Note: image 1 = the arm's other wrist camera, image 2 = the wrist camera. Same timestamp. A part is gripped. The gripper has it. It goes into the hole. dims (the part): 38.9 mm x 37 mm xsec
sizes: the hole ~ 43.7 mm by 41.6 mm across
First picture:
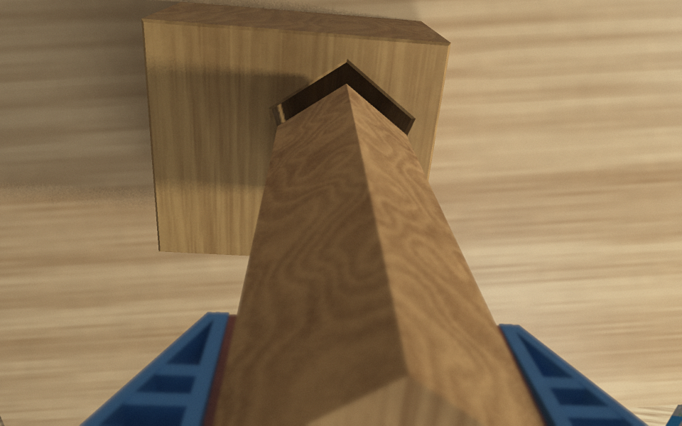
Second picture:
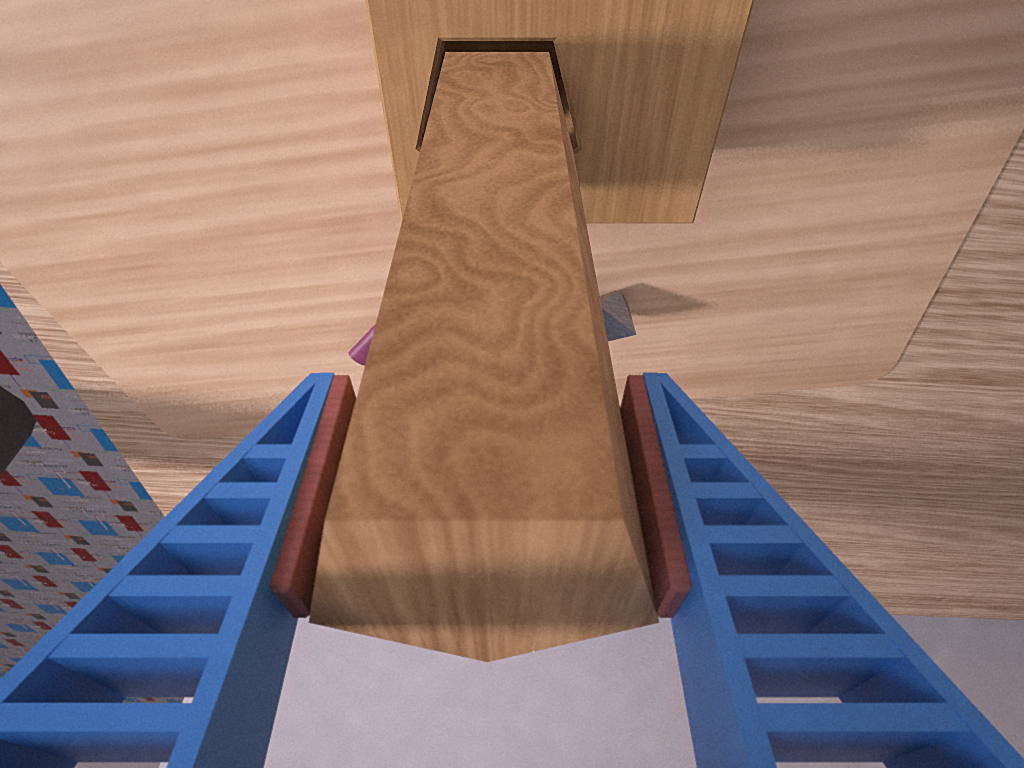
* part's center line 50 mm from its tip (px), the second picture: [494, 231]
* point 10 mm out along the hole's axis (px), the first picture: [341, 147]
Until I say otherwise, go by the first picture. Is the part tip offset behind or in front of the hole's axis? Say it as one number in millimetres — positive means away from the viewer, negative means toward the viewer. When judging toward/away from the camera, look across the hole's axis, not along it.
1.9
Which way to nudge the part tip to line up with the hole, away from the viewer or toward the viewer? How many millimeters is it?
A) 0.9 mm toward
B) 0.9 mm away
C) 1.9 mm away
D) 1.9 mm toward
D
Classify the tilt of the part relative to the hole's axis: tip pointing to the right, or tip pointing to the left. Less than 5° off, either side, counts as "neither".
neither
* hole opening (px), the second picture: [498, 121]
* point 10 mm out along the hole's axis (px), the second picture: [498, 137]
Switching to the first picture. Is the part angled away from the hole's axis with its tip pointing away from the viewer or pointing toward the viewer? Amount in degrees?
0°
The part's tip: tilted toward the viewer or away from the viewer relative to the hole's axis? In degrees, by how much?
0°
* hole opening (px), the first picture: [340, 136]
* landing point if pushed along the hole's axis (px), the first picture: [339, 142]
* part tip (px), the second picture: [498, 124]
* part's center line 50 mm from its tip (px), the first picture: [349, 225]
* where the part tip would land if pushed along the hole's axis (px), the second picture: [498, 113]
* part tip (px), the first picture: [340, 150]
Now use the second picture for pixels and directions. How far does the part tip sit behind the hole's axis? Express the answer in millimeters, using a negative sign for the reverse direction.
-2.0
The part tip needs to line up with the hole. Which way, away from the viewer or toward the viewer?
away
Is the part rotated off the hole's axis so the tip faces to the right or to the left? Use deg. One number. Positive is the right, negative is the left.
0
